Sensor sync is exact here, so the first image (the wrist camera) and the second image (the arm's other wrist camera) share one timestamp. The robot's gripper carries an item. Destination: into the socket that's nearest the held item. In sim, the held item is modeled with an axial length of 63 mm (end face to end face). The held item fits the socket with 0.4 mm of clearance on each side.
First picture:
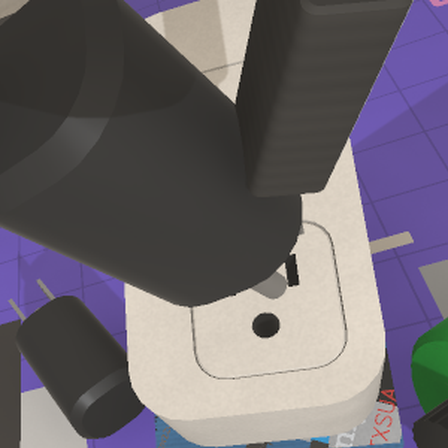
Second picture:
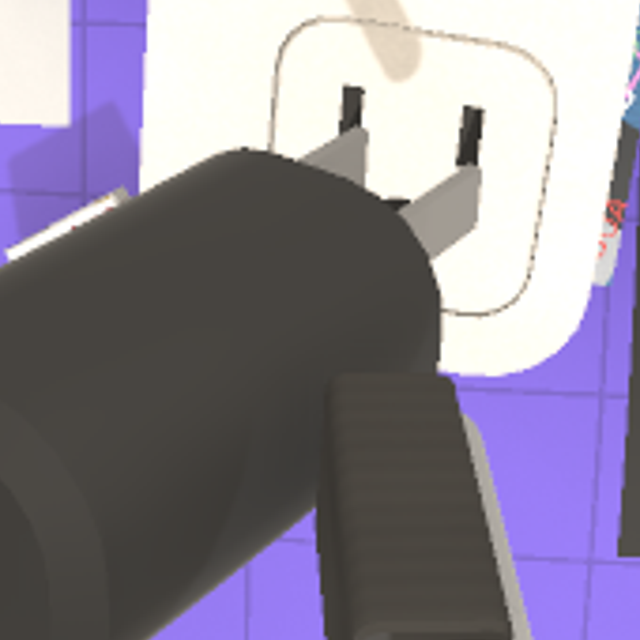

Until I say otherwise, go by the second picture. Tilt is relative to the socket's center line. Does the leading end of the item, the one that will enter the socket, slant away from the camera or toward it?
toward
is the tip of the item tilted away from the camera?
no
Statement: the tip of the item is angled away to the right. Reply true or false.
true
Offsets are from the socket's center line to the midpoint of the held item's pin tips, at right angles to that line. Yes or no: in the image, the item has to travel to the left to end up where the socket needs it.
Yes
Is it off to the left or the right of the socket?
right
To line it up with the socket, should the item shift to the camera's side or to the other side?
the other side
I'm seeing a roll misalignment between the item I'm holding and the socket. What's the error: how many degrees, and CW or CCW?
2° CCW
